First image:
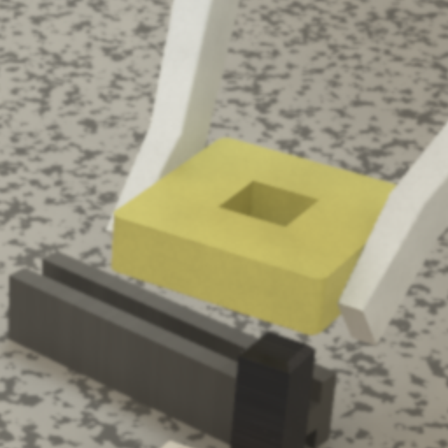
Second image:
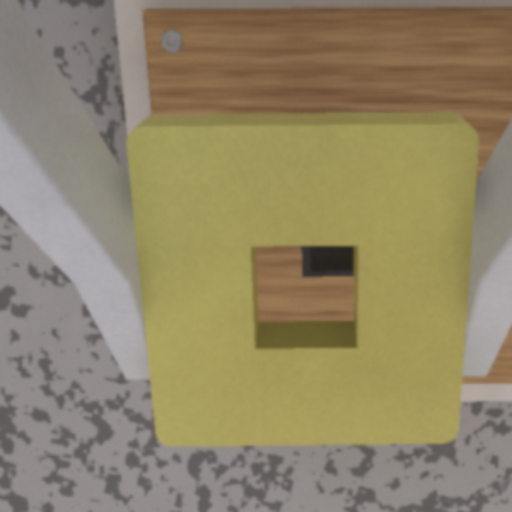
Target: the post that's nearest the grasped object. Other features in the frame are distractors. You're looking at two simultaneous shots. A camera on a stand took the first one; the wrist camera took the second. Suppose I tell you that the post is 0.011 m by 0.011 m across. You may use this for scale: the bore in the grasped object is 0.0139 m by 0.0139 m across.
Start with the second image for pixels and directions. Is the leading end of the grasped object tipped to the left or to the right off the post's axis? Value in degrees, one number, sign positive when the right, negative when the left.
0
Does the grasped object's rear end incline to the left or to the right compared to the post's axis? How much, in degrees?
0°
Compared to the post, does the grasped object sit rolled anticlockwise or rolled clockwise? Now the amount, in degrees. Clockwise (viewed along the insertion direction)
0°
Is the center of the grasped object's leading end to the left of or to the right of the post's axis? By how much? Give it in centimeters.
0.48 cm left
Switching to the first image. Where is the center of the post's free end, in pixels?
(277,346)
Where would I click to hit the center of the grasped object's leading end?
(263,258)
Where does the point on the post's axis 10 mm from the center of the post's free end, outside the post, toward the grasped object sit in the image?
(282,300)
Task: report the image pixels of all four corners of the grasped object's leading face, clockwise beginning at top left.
(106,270), (218,188), (416,246), (315,338)
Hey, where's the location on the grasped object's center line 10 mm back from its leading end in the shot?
(268,210)
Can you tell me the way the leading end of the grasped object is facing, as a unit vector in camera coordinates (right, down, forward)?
[-0.02, 0.86, 0.51]
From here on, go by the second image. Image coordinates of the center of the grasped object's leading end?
(305,274)
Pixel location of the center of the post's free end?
(336,245)
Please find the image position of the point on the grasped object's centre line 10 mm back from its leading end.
(305,295)
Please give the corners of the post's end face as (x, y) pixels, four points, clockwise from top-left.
(309,218), (362,218), (361,270), (310,271)
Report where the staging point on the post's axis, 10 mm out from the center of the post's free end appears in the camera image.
(337,261)
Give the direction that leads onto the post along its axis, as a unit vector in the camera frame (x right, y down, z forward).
[-0.02, -0.48, 0.88]
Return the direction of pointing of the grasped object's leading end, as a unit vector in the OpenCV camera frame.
[-0.02, -0.48, 0.88]
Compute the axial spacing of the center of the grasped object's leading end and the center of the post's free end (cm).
1.74
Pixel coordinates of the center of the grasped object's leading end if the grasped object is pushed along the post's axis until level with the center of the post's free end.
(305,243)
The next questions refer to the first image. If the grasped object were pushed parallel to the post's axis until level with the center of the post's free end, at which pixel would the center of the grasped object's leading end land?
(256,338)
